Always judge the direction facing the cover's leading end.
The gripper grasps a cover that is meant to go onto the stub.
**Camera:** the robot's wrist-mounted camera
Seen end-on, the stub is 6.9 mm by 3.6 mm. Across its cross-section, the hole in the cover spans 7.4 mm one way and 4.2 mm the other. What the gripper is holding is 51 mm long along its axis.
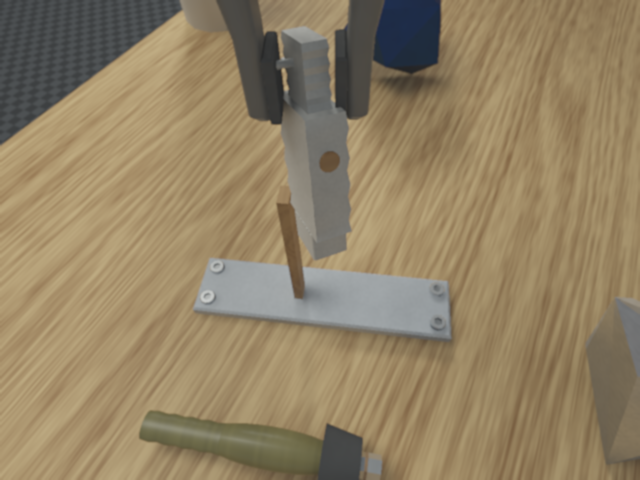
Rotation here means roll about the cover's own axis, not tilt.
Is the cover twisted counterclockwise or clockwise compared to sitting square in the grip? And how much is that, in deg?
clockwise, 24°
